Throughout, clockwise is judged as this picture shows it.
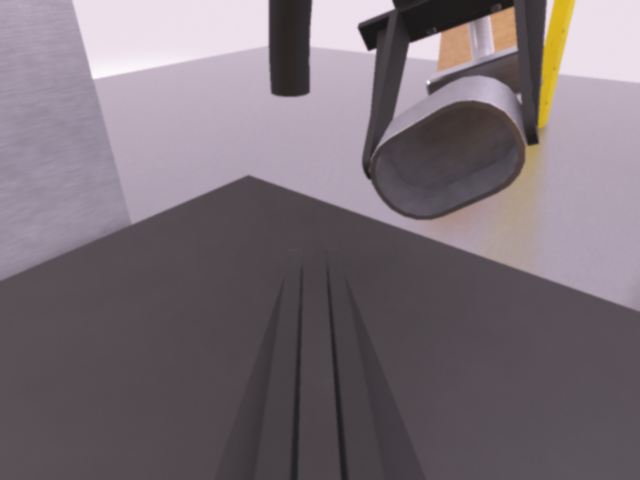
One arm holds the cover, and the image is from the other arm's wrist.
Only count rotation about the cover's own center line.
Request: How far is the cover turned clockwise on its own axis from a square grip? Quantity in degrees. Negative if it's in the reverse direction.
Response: -16.0

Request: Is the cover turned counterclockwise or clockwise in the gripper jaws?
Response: Counterclockwise
